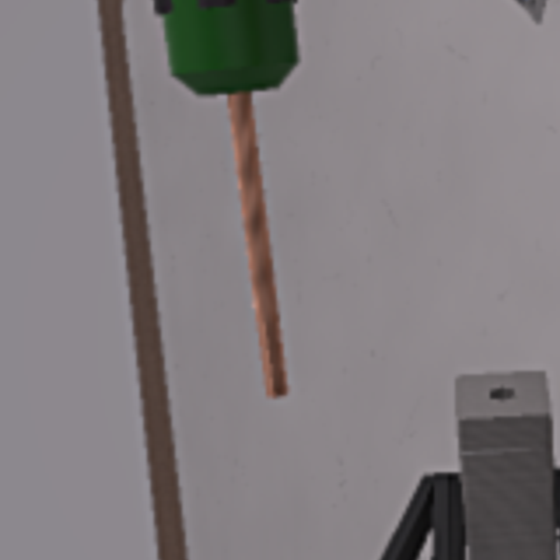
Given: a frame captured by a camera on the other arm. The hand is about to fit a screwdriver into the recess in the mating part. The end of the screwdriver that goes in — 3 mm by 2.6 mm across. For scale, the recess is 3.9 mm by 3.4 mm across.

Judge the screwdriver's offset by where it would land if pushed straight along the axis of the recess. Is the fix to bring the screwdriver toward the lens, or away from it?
Toward the lens, 3.4 mm.
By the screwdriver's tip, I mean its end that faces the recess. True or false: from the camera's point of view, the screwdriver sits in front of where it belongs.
False
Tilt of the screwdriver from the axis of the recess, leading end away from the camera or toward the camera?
toward
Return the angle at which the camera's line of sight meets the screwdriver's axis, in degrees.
75 deg
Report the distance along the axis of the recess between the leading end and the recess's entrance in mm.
1.5 mm
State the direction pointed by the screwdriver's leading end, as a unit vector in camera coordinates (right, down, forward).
[0.09, 0.97, 0.23]
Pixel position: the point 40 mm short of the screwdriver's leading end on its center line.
(237, 84)
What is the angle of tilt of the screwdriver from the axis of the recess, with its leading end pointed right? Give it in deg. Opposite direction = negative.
0
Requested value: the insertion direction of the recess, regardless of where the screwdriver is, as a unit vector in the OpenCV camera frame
[0.08, 0.91, 0.41]
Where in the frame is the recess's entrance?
(502, 393)
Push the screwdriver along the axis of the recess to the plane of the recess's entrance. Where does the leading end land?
(279, 405)
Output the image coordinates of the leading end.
(277, 395)
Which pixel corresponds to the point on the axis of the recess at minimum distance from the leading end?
(501, 383)
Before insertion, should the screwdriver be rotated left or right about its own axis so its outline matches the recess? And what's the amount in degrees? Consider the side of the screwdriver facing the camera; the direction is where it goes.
Unclear from this view: probably between 46 deg left and 24 deg right. A closer look or another angle would help.
